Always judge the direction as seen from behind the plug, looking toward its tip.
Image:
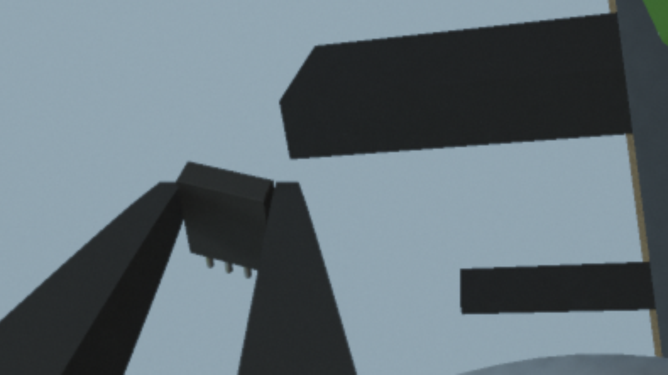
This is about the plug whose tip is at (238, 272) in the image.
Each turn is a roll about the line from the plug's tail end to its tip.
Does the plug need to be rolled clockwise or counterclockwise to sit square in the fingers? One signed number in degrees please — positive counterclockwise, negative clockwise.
17
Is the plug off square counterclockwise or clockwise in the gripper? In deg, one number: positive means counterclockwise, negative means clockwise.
-17
